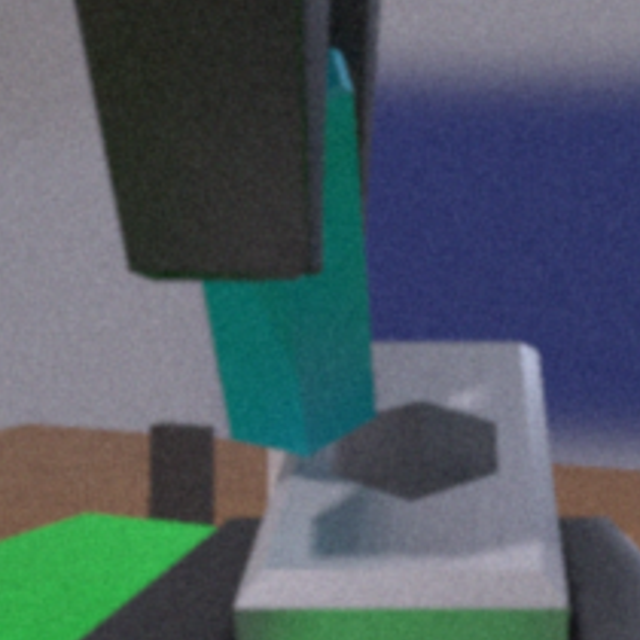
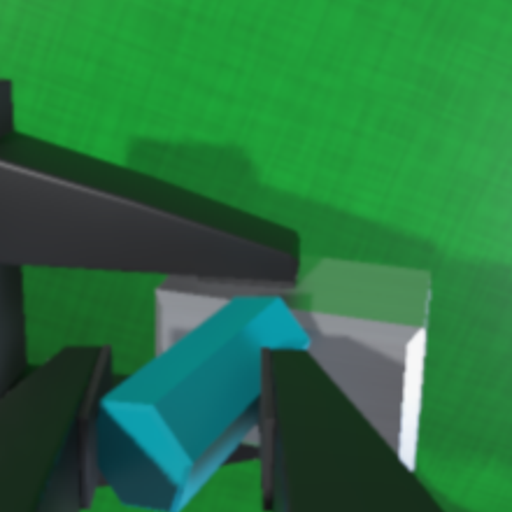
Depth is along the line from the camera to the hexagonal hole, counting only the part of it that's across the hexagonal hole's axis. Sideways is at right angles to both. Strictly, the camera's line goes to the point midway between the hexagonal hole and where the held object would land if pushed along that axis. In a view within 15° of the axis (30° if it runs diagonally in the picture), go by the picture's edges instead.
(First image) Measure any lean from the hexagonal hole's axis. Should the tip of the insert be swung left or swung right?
It should be swung left.
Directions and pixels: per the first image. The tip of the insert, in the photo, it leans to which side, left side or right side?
right
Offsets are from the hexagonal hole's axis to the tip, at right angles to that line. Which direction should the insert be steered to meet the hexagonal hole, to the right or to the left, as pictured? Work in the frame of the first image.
It should be steered to the right.
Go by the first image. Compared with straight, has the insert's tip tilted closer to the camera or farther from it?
Farther from the camera.
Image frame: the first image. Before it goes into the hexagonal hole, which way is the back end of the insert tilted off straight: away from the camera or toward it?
The back end is tilted 12° toward the camera.
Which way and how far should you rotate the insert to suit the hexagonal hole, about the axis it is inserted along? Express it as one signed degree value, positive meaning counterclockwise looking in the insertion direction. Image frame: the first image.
-13°
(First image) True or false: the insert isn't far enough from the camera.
False
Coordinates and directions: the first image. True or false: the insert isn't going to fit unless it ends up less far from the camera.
True
